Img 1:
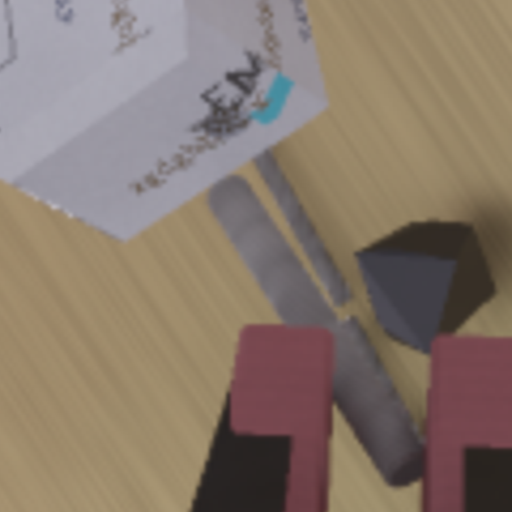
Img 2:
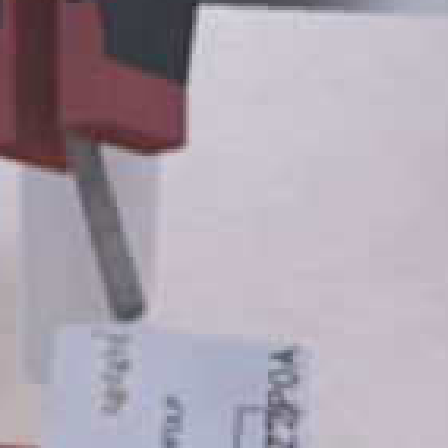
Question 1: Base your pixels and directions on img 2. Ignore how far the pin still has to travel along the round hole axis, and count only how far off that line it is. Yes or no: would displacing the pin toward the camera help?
No
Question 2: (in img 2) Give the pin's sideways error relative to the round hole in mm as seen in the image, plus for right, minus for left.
+1 mm
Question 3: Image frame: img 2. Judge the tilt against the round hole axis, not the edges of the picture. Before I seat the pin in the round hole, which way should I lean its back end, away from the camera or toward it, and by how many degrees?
Toward the camera, by 5 degrees.
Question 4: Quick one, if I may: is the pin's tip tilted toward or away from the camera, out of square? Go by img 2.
Toward
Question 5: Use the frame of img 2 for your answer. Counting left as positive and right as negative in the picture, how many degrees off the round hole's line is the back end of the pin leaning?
18°
